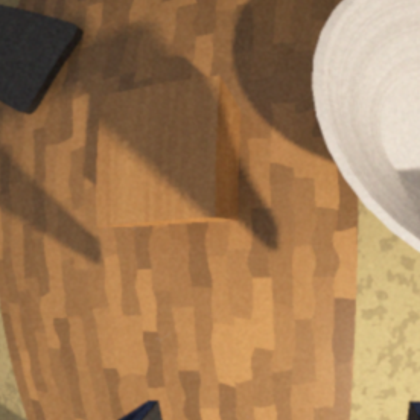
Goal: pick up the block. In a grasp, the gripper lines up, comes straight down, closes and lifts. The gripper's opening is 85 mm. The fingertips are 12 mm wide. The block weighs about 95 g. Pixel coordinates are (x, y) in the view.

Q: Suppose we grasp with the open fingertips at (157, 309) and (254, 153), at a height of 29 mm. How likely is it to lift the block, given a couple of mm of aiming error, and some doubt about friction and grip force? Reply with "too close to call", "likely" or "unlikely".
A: unlikely
